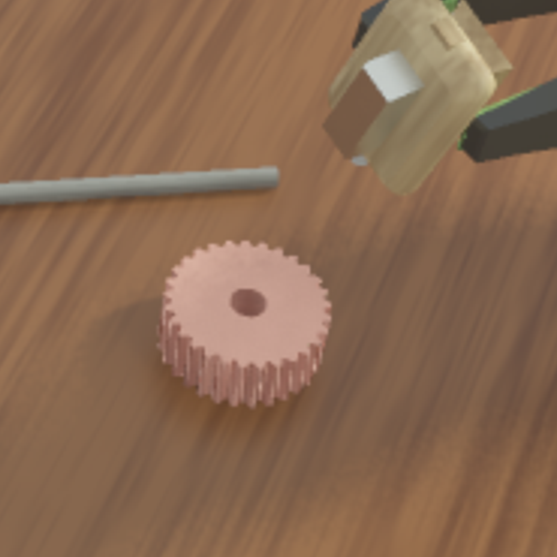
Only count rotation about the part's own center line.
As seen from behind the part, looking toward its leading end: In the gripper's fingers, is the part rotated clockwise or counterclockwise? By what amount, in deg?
16° counterclockwise
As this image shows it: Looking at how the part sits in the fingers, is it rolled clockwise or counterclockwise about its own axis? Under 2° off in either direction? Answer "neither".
Clockwise
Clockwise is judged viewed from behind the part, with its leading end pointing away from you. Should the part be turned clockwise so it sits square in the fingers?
Yes
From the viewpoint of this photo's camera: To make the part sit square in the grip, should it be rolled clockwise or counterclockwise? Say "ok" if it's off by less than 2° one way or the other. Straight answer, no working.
Counterclockwise
